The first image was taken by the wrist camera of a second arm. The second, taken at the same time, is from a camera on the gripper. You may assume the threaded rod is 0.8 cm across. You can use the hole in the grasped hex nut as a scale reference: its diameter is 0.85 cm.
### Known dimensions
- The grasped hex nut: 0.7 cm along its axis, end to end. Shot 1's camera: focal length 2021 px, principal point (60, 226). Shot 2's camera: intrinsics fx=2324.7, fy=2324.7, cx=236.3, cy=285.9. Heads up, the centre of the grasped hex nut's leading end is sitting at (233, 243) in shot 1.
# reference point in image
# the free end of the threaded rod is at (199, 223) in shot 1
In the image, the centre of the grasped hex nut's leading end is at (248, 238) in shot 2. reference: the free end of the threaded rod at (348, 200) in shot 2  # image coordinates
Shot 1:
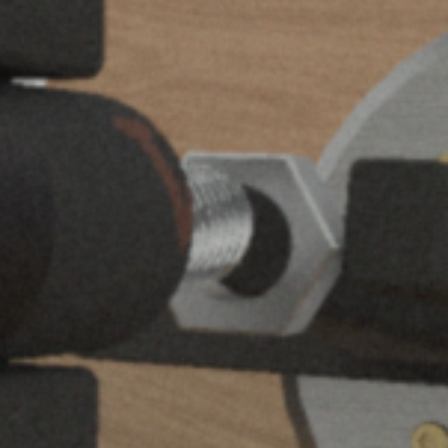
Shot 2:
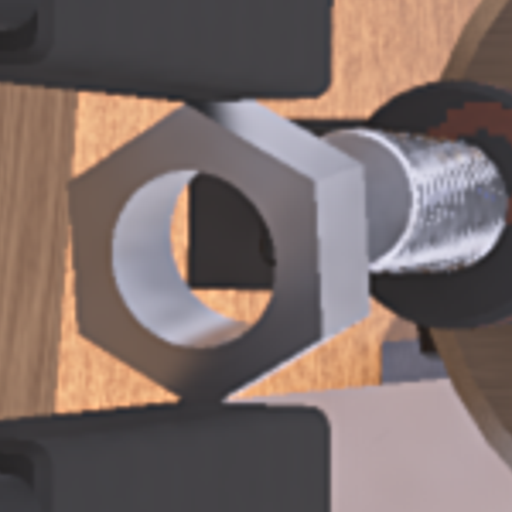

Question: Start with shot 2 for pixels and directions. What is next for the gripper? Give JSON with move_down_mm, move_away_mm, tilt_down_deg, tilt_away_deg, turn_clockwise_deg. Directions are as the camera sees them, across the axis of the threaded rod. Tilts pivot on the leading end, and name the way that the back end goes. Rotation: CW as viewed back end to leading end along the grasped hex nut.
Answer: {"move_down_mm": -2.1, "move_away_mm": -1.4, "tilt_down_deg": -8, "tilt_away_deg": 0, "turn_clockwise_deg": 0}
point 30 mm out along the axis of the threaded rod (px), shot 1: (355, 225)
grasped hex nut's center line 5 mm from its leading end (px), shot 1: (251, 242)
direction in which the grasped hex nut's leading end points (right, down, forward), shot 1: [-0.34, 0.00, -0.94]
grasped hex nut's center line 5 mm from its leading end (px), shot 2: (208, 253)
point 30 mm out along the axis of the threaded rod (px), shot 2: (99, 190)
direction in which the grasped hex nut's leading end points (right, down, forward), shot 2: [0.39, -0.16, 0.91]
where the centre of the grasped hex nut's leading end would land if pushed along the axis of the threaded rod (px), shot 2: (324, 238)
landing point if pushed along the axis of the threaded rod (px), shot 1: (169, 243)
